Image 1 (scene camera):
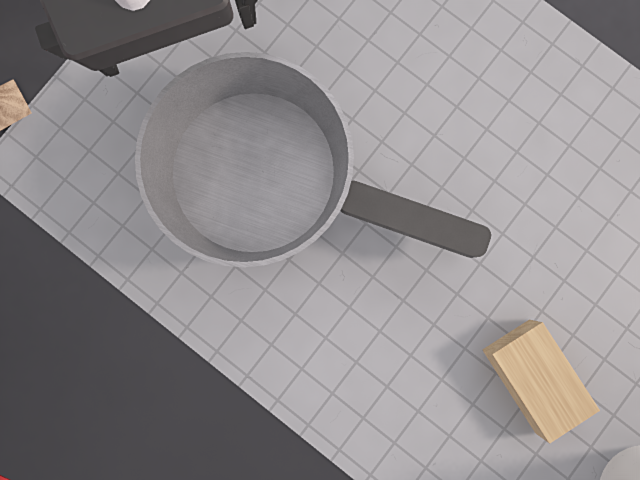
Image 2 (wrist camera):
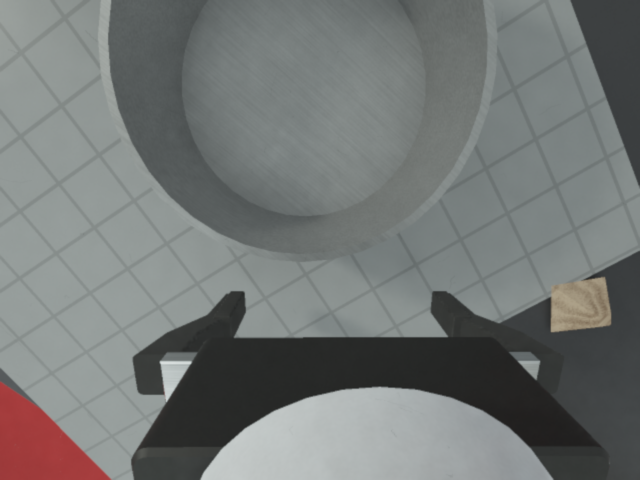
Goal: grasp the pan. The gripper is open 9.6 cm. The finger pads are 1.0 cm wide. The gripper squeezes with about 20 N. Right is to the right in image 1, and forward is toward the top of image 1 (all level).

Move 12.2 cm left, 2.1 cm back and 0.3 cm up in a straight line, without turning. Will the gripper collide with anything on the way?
No
